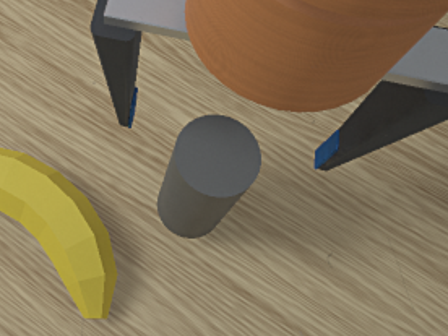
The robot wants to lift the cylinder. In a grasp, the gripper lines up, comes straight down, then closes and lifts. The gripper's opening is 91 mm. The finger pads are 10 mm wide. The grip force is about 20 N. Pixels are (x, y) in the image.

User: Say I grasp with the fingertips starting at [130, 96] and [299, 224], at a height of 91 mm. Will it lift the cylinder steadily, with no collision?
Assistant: Yes.
